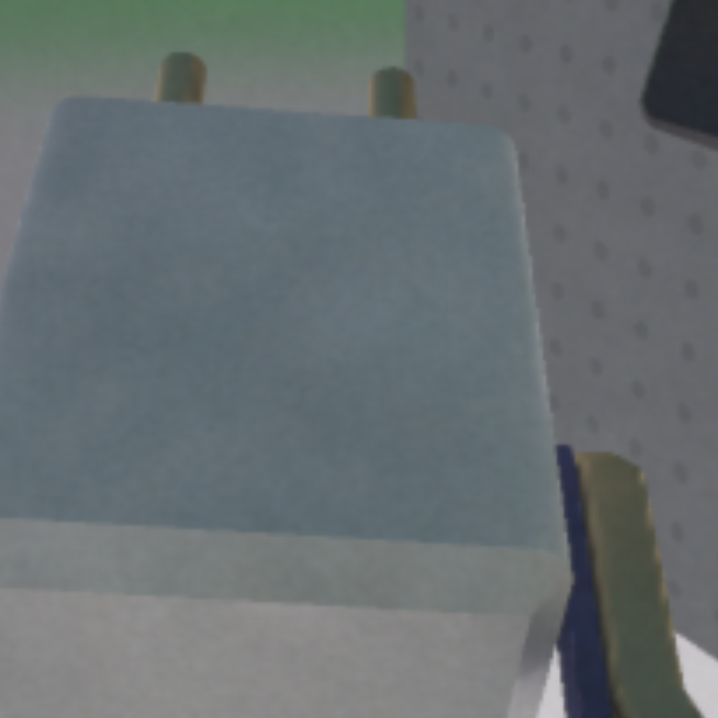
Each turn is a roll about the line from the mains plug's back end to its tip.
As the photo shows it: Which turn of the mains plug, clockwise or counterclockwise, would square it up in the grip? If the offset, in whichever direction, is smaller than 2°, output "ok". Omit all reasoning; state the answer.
counterclockwise
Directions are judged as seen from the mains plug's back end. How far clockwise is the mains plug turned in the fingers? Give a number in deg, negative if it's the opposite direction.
+5
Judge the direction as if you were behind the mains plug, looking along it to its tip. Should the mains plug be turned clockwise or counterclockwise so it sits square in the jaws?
counterclockwise
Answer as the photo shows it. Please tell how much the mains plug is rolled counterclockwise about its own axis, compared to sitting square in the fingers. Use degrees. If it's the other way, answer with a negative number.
-5
